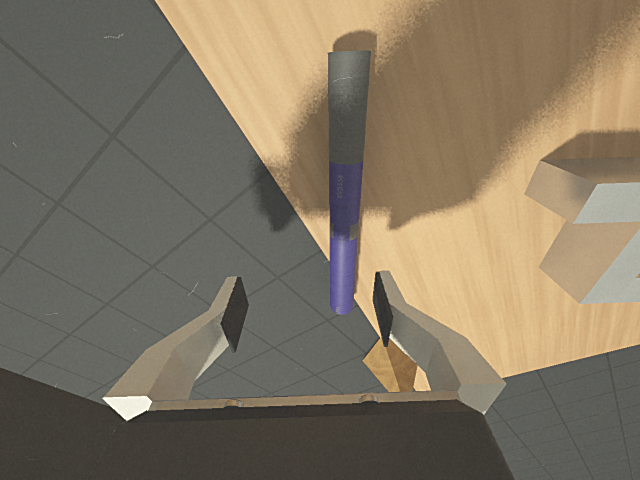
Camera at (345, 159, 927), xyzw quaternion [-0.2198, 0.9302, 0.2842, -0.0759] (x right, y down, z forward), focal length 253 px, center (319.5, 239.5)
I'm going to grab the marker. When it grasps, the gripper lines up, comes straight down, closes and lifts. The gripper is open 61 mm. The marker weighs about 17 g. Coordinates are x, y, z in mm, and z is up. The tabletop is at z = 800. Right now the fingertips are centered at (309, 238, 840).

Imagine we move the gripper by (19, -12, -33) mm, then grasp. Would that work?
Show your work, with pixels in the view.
Open fingertips: (232, 221) and (345, 216)
Their height above the table: 7 mm
Way in: a finger hits the marker at (348, 209).
Answer: No.
